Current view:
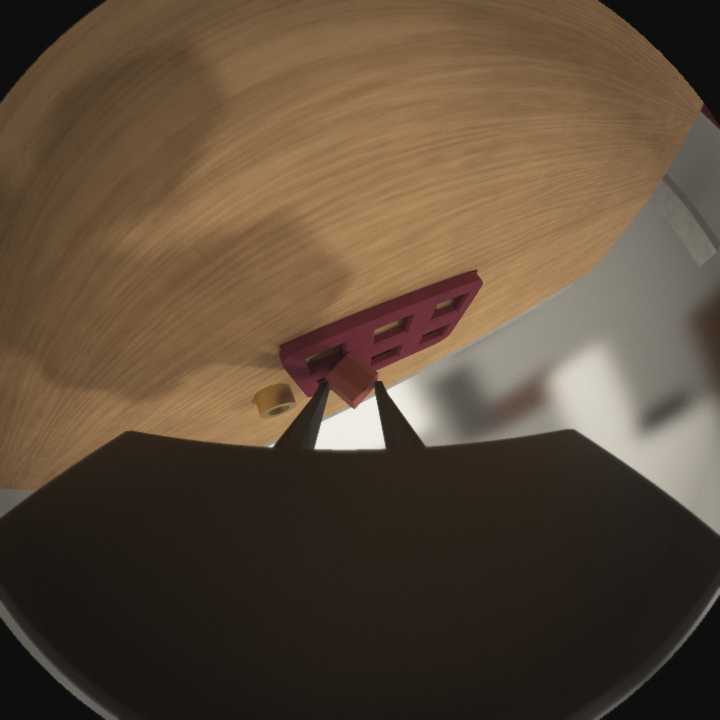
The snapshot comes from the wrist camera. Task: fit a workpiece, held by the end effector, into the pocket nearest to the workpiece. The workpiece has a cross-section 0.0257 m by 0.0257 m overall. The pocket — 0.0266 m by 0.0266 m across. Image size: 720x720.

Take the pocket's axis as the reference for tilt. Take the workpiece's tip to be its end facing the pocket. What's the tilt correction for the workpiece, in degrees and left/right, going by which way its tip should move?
24° right

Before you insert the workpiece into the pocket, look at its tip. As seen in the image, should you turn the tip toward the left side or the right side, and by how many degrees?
The right side, 24 degrees

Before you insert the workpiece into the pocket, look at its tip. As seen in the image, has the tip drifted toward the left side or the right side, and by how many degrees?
The left side, 24 degrees

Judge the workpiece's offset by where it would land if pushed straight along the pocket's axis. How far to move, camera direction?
14.4 mm toward the camera.

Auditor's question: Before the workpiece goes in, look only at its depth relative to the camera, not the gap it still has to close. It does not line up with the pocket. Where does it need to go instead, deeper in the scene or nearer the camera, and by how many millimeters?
Nearer the camera, 14.4 mm

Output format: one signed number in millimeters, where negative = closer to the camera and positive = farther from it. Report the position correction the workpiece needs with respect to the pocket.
-14.4

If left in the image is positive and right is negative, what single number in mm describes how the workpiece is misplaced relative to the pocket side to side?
-5.1 mm
